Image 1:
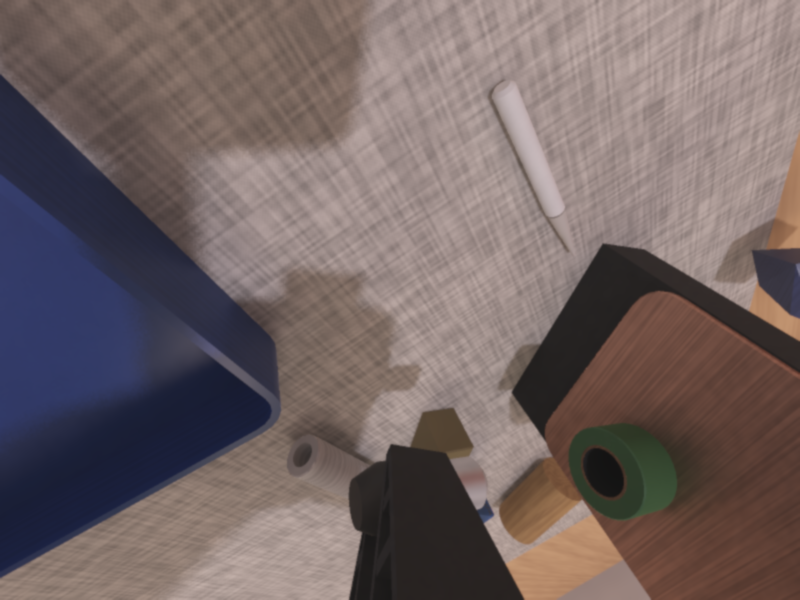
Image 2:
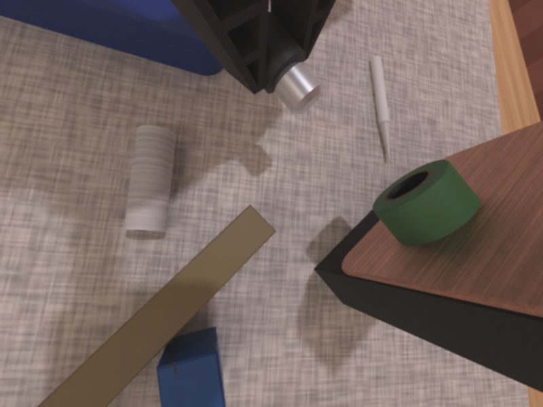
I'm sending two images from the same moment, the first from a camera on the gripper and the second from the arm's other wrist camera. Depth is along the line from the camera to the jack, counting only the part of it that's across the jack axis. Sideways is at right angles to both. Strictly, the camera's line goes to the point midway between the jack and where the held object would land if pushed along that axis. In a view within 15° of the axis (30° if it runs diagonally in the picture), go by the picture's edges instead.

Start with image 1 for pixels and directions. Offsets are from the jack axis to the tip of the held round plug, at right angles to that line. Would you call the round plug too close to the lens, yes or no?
No

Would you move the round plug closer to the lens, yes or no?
Yes

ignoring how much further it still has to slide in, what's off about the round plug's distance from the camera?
it's too far

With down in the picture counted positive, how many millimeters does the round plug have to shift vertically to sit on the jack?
4.4 mm

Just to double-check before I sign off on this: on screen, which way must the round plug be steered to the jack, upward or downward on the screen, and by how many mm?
Downward, 4.4 mm
